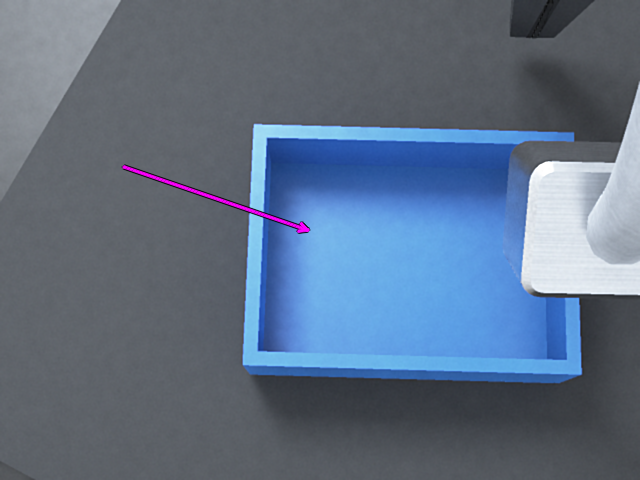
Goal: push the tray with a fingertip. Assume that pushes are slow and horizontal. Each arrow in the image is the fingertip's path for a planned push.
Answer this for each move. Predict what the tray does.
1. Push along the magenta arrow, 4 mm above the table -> It slides along with almost no turn.
